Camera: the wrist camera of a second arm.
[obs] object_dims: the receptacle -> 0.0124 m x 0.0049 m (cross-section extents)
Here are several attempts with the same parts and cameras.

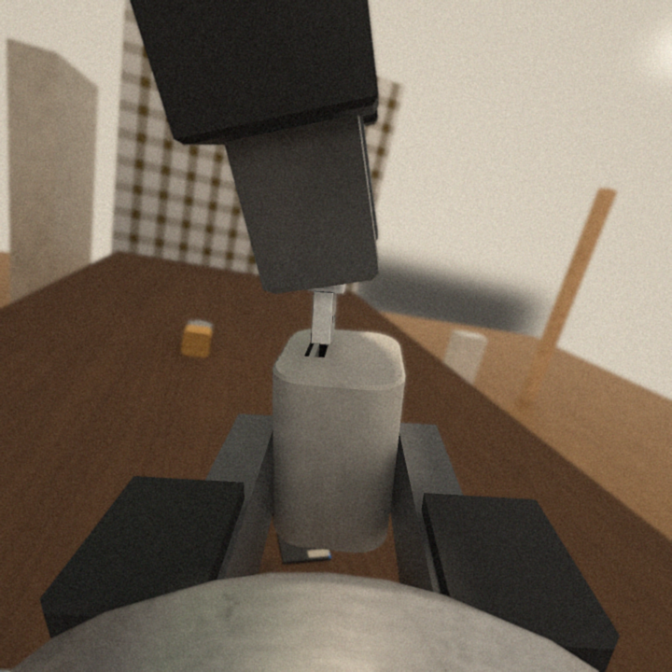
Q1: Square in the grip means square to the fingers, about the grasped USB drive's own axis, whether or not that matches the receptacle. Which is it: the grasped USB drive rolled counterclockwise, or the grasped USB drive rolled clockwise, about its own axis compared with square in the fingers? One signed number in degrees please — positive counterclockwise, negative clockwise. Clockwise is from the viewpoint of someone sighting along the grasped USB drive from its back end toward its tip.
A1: 0

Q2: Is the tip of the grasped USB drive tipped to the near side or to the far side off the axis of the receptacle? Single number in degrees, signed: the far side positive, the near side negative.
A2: -14

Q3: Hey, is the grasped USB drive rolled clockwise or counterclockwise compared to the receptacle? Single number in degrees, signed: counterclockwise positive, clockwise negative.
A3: 0

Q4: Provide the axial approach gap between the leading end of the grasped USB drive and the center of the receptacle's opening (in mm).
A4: 2.2 mm

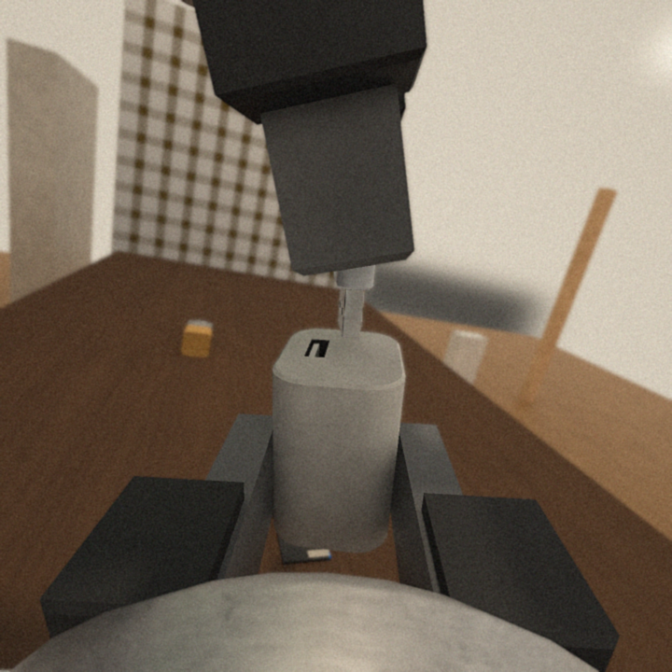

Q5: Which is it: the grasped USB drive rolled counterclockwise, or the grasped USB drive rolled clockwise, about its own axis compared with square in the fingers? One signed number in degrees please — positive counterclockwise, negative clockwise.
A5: 10

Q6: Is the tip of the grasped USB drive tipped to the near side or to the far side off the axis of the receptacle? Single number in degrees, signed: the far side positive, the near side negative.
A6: 2

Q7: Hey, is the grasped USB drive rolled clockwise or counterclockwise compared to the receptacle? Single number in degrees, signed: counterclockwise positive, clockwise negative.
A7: 10

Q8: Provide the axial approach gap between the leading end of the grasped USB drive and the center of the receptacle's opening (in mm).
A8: 4.4 mm

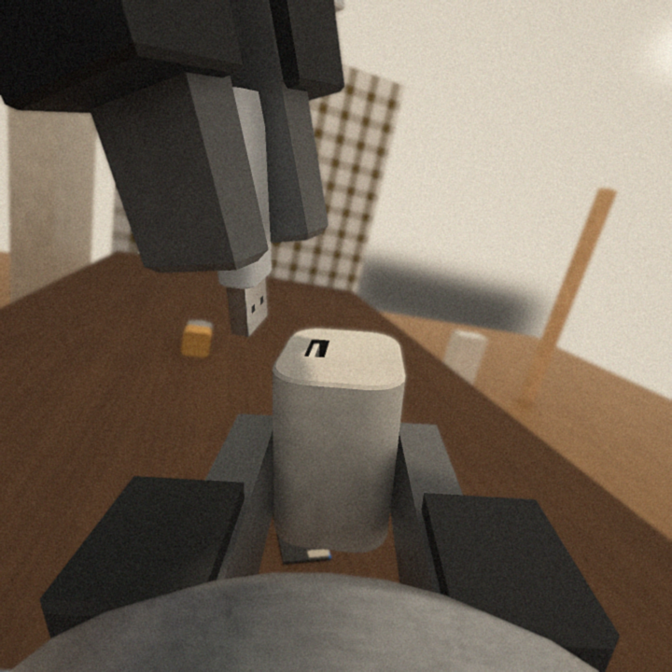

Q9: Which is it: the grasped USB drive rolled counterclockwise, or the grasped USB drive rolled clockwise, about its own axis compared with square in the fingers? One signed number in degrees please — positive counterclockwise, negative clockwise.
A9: 15

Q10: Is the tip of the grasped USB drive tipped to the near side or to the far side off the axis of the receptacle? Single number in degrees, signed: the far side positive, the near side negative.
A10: 9

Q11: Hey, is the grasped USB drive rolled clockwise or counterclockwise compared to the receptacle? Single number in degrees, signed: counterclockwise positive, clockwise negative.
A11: -7

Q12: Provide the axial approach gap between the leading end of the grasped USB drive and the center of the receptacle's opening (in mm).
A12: 5.5 mm

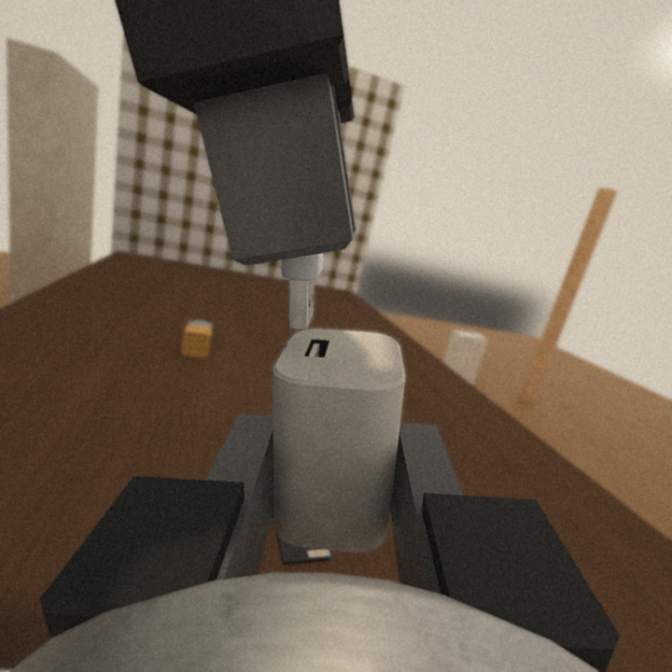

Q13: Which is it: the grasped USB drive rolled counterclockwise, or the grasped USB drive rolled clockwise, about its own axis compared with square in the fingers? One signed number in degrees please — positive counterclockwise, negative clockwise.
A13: 0

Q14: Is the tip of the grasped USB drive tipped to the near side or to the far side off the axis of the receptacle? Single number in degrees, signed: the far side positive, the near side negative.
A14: 1

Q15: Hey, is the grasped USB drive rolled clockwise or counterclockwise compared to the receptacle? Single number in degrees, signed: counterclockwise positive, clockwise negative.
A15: 1

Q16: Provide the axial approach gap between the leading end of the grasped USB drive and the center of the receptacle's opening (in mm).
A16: 5.7 mm

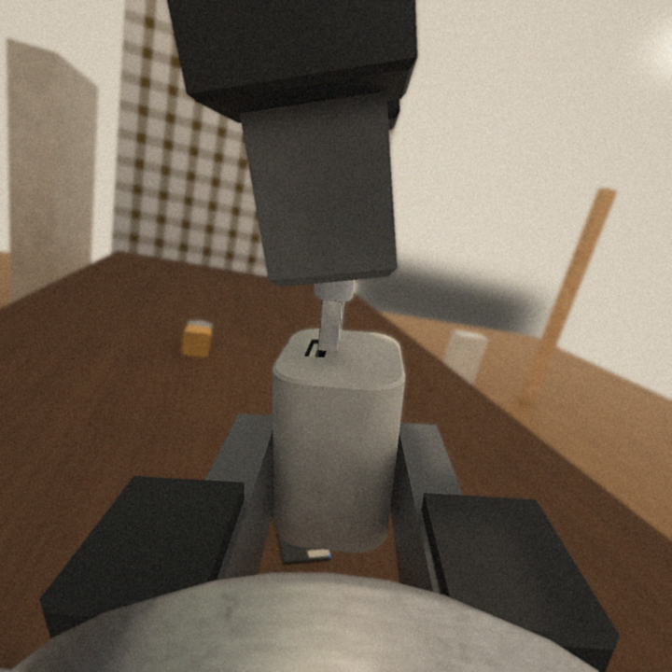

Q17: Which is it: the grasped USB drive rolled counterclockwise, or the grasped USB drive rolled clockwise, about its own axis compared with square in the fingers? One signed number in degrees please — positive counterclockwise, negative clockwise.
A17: 0

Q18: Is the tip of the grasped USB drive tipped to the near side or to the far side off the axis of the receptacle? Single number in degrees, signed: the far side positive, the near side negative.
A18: 1

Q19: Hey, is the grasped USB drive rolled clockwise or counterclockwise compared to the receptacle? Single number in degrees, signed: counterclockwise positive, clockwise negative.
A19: 0

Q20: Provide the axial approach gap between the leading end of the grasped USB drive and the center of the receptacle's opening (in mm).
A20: 2.9 mm

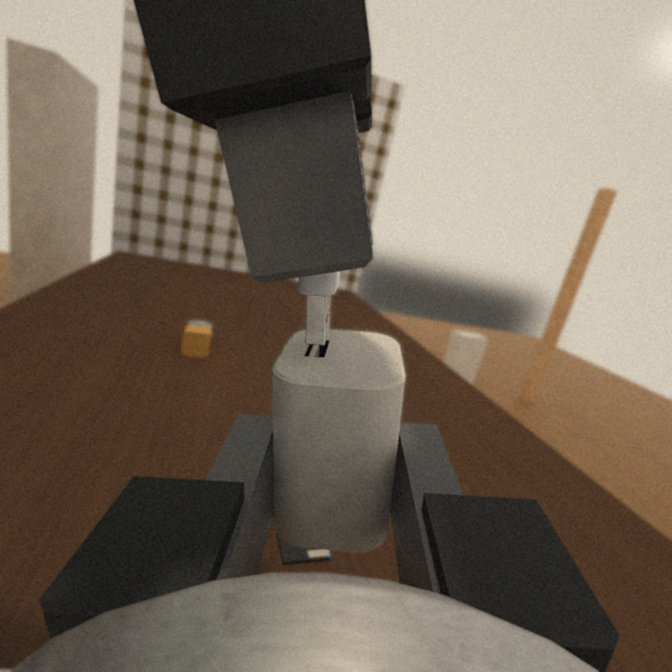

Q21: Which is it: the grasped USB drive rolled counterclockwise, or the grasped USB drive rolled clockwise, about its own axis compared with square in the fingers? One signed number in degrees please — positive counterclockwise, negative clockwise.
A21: 0

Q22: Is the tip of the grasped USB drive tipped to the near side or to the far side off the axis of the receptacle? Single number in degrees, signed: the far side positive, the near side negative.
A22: 0

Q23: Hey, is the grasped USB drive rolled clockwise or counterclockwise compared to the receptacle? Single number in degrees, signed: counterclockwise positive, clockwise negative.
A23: 0

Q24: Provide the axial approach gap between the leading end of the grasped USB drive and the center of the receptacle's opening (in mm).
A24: 2.9 mm

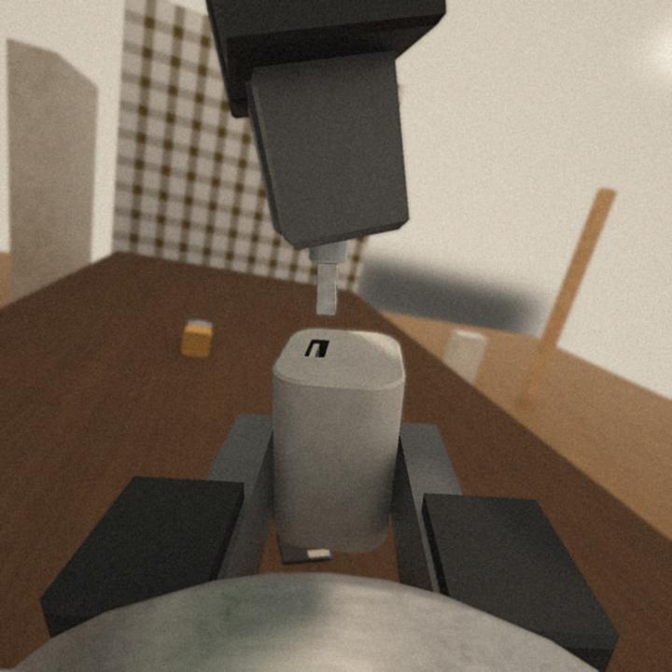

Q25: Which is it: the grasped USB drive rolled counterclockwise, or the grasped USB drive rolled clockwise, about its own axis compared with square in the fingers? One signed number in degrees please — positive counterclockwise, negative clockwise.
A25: -15

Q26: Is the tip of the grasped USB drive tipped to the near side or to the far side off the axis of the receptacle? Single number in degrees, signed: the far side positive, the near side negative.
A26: 0

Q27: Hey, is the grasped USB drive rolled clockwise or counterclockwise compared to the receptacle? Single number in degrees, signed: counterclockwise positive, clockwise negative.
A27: 3

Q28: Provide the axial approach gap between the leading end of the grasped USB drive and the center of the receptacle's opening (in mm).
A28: 9.9 mm

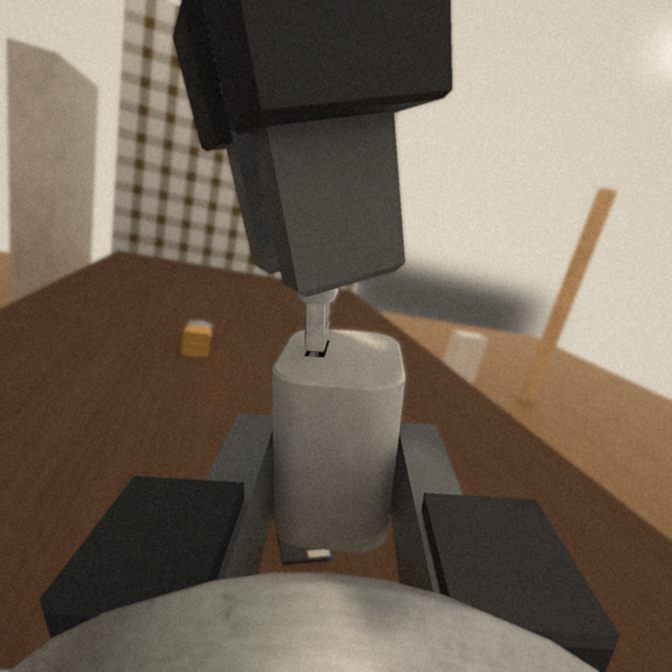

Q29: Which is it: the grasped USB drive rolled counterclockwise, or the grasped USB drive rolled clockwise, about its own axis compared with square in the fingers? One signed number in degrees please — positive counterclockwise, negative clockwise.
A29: -31

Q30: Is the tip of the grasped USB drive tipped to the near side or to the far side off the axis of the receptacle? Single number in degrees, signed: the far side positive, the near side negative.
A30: 0

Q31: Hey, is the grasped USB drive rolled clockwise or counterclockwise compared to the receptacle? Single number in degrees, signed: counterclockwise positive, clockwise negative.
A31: 0

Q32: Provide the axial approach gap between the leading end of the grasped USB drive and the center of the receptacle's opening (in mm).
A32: 1.2 mm
